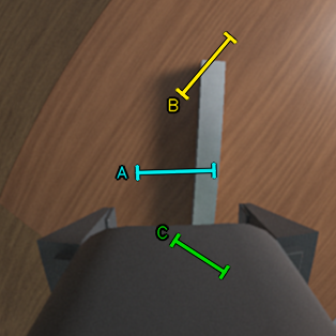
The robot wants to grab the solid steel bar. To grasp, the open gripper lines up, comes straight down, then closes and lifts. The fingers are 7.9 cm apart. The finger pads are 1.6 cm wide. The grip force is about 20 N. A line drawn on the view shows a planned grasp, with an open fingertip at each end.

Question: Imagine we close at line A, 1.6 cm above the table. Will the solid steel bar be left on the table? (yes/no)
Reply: yes
